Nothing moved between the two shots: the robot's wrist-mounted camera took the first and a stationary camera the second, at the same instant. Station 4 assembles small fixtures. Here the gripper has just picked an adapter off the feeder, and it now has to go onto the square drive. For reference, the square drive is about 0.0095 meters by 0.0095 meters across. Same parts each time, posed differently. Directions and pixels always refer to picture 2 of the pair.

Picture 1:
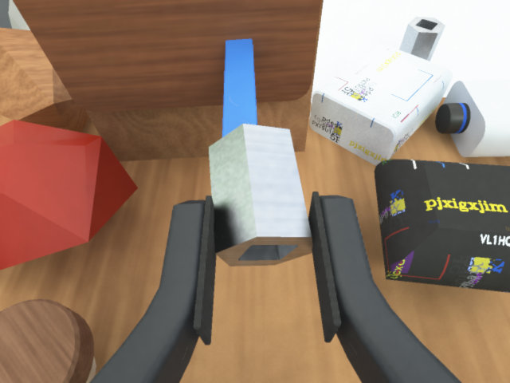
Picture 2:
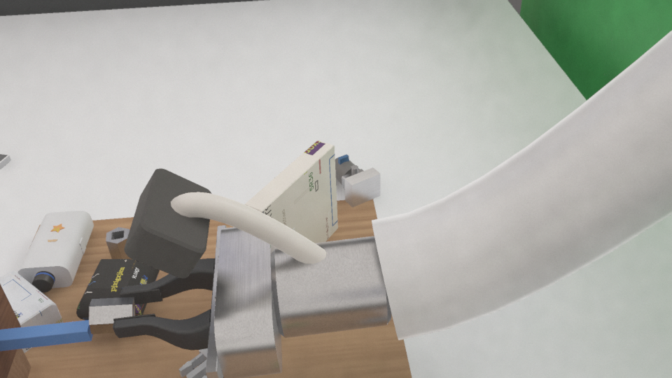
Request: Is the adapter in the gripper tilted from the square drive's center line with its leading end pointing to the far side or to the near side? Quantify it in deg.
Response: 9° to the near side

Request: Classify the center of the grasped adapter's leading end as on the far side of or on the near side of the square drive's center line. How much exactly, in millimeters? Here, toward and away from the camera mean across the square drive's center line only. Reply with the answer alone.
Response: 4 mm to the near side

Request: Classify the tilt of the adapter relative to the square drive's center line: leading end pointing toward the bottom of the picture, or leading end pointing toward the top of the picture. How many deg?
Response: 3° up

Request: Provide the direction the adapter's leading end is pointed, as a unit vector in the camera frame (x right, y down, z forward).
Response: [-0.97, 0.02, -0.22]

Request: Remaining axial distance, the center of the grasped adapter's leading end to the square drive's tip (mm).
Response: 2 mm

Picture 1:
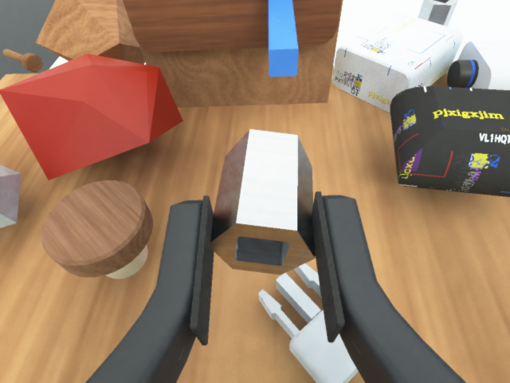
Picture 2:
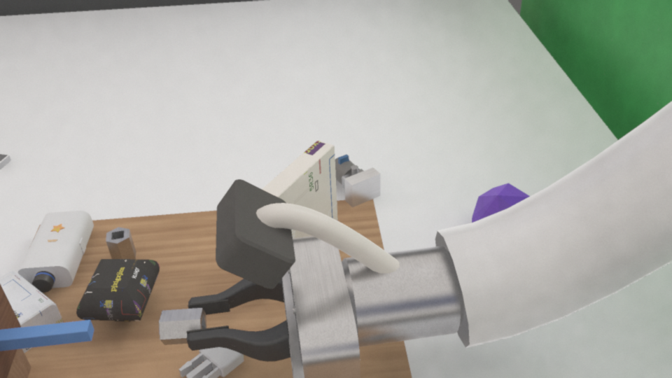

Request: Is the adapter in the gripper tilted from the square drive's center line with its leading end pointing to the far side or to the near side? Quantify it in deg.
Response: 3° to the far side

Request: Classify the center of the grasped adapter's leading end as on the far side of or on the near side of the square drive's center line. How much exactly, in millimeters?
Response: 4 mm to the near side

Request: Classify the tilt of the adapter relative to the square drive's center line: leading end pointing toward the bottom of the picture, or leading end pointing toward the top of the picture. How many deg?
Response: 2° up

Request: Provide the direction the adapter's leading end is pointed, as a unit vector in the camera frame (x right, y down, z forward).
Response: [-1.00, 0.07, -0.01]

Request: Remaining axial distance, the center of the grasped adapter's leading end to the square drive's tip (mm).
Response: 45 mm

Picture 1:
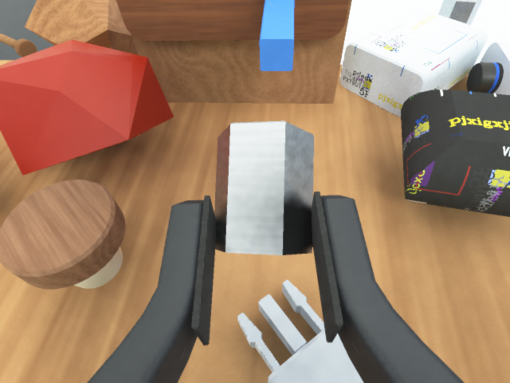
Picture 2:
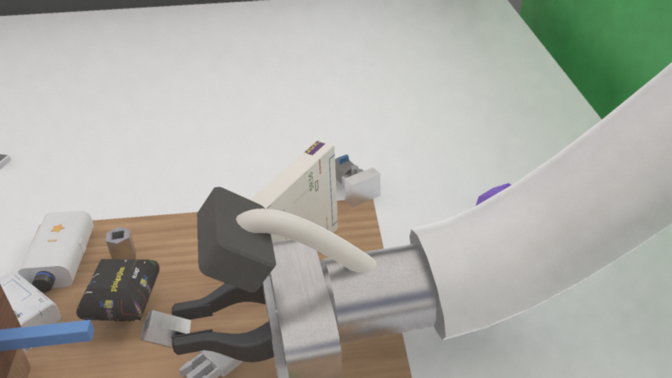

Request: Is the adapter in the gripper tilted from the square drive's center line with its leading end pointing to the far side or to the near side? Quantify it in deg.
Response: 25° to the near side

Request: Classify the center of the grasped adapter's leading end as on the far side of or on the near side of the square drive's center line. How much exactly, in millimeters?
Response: 1 mm to the near side

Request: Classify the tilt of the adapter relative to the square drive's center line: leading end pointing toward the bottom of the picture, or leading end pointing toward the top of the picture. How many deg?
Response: 21° up

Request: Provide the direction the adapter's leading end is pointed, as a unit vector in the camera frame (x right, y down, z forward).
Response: [-0.86, -0.33, -0.39]

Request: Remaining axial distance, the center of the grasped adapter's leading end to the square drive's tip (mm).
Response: 34 mm

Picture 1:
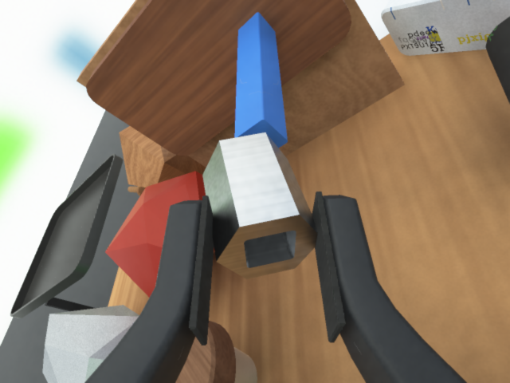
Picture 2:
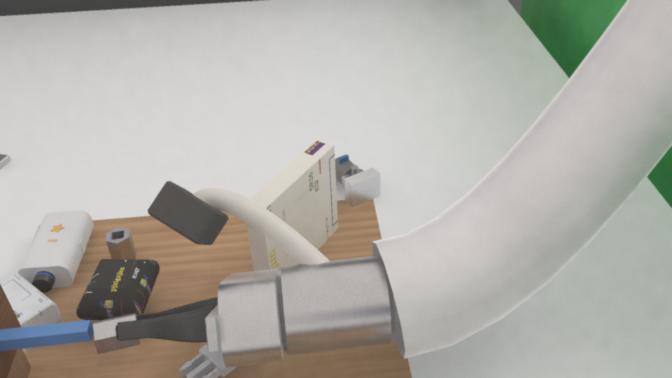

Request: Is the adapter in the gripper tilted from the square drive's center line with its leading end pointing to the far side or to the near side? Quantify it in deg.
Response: 11° to the near side

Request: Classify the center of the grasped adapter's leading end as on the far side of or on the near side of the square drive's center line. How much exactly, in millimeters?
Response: 3 mm to the near side

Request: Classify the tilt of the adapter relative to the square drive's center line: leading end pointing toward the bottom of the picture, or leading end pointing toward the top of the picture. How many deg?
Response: 7° down

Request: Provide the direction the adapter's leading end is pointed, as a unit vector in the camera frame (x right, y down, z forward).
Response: [-0.95, 0.17, -0.27]

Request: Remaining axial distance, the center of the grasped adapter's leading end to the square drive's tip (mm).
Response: 4 mm

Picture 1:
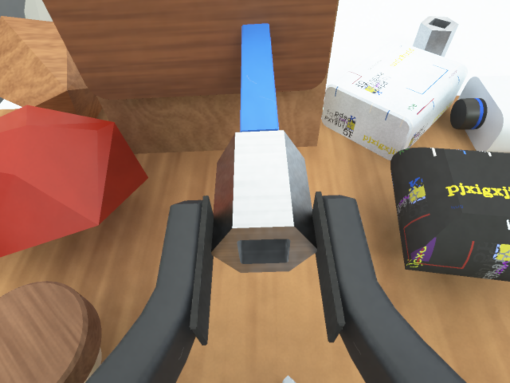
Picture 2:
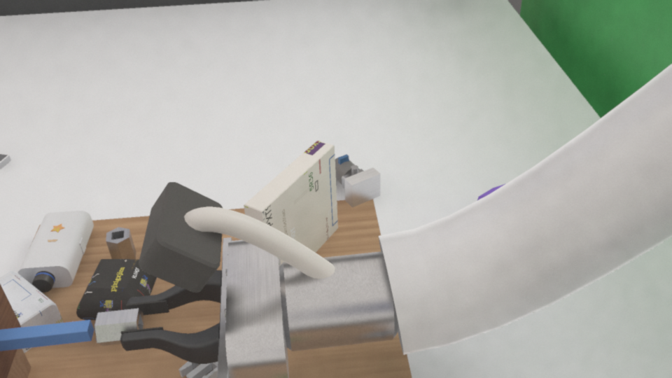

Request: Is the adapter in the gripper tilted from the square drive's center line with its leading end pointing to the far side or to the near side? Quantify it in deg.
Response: 0°

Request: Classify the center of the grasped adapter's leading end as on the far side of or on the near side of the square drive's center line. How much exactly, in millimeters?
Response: 0 mm

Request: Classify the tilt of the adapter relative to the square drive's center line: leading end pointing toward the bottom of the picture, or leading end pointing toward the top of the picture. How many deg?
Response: 0°

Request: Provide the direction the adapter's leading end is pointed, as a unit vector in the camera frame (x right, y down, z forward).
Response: [-0.99, 0.10, -0.07]

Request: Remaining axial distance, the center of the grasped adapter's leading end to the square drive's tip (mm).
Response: 5 mm

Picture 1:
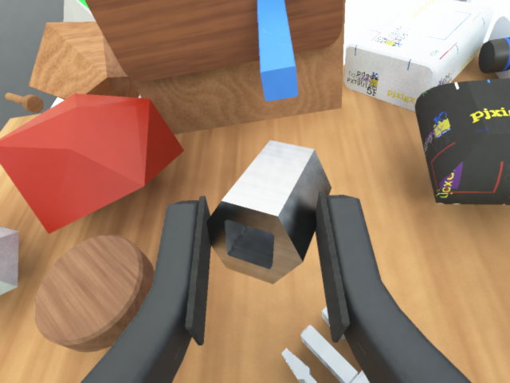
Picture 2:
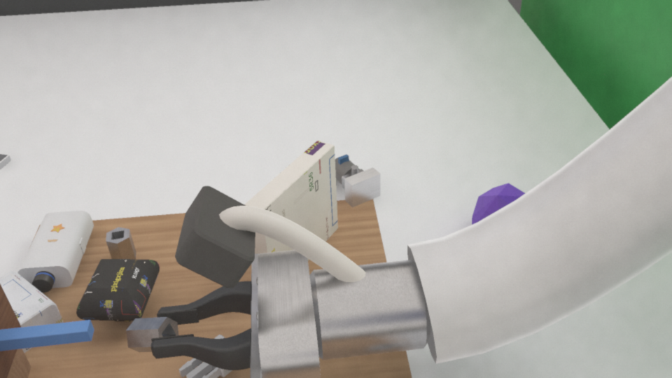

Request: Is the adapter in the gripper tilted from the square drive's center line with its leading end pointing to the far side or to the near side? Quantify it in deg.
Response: 28° to the far side

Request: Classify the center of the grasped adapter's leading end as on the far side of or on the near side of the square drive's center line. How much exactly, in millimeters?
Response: 6 mm to the far side

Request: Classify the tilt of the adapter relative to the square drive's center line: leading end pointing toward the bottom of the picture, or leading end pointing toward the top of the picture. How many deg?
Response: 3° up

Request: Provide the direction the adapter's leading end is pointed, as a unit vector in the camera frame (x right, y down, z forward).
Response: [-0.91, 0.12, 0.40]

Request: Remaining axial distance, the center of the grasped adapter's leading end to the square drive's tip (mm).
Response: 26 mm
